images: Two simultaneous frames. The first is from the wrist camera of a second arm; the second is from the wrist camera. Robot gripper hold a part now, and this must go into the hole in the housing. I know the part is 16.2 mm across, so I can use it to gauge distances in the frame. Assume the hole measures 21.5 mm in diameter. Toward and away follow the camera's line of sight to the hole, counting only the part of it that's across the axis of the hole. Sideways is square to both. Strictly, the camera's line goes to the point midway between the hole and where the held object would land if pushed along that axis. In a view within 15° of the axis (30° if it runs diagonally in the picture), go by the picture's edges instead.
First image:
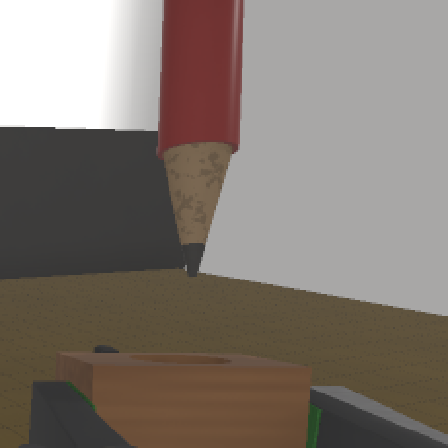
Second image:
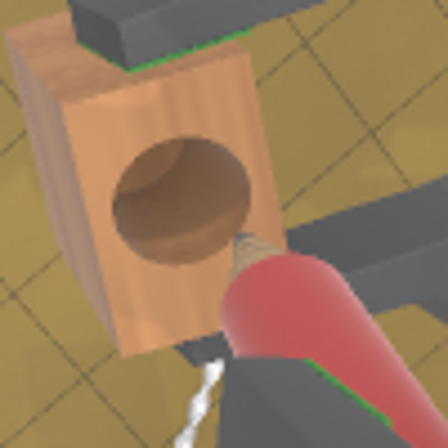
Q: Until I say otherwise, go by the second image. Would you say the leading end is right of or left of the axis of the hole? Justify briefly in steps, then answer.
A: Leading end at [240, 235], hole at [181, 202]
Gap along the axis ≈ 18.7 mm
Pushed straight in, it lands at [201, 193]
Its miss has a component of 18.7 px right
Scale that way ≈ 6.43 px/mm
Offset = 18.7 / 6.43 = 2.9 mm
=> right
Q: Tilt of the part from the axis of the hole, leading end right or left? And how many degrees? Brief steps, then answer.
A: Leading end at [240, 235]
30 mm back along its center line: [290, 319]
If it were straight, that would be at [316, 320]
The difference has a component of 25.6 px left
At about 7.93 px/mm, that's 25.6 / 7.93 = 3.2 mm
Its rear end leans asin(3.2 / 30) = 6° that way, so its leading end points right
=> right, 6 degrees
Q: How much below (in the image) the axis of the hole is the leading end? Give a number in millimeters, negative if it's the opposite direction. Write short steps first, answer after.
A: Leading end at [240, 235], hole at [181, 202]
Gap along the axis ≈ 18.7 mm
Pushed straight in, it lands at [201, 193]
Its miss has a component of 9.4 px up in the image
Scale that way ≈ 6.06 px/mm
Offset = 9.4 / 6.06 = 1.6 mm
=> -1.6
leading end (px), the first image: [192, 276]
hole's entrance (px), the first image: [178, 358]
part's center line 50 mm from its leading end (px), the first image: [200, 51]
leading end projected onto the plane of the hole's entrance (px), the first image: [187, 360]
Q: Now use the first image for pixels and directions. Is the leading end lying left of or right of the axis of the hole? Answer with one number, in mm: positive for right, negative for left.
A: 1.9
